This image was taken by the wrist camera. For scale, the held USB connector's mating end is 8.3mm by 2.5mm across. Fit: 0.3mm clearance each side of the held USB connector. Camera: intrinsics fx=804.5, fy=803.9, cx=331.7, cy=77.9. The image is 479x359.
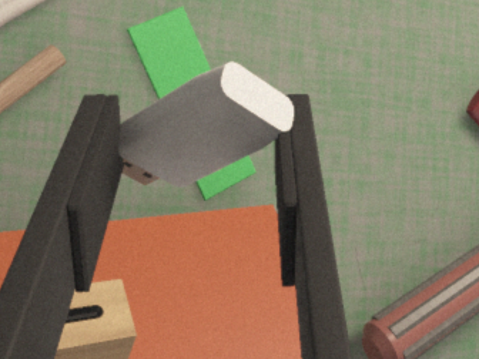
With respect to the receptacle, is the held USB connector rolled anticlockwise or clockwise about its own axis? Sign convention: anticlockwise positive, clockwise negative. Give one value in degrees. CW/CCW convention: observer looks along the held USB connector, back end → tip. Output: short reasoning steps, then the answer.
Across its tip, its midline runs from (105, 157) to (149, 181)
Matched to the receptacle, that would run from (104, 167) to (150, 171)
So it's rolled about 23° clockwise
Answer: -23

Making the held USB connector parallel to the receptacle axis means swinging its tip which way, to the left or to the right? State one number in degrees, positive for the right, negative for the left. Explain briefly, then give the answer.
Tip at (127, 169)
30 mm back along its center line: (252, 100)
If it were straight, that would be at (171, 18)
The difference has a component of 98.3 px to the right
At about 7.59 px/mm, that's 98.3 / 7.59 = 13.0 mm
Its back end leans asin(13.0 / 30) = 26° that way, so its tip points to the left
Answer: 26

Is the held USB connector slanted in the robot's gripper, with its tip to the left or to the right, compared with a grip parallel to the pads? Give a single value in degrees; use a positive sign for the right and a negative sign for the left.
-39

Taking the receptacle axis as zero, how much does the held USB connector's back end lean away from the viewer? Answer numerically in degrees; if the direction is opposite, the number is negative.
-16

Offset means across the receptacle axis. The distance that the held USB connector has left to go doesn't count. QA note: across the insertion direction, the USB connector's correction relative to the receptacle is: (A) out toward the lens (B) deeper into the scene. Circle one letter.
B
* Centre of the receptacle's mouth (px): (79, 314)
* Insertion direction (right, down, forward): [-0.34, 0.74, 0.58]
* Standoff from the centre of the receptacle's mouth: 41.9 mm
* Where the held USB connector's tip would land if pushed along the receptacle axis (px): (84, 321)
